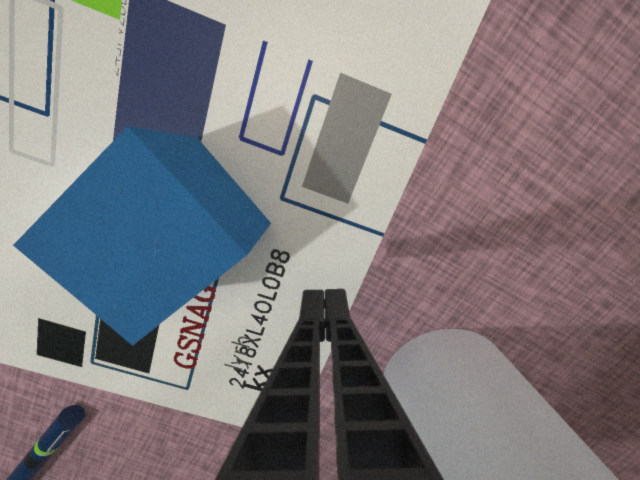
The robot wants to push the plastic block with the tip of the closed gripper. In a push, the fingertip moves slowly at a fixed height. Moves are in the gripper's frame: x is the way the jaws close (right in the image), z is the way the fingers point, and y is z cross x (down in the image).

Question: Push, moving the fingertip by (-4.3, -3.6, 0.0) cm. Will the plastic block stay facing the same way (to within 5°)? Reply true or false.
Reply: false

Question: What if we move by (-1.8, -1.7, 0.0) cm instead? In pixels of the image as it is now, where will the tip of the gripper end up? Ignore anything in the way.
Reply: (281, 266)

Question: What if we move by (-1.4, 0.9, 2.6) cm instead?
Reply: (300, 290)

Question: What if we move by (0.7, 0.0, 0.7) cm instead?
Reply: (337, 290)

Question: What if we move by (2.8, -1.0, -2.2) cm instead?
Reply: (400, 303)

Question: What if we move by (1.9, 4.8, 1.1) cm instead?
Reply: (360, 363)

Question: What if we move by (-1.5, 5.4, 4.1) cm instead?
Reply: (304, 338)
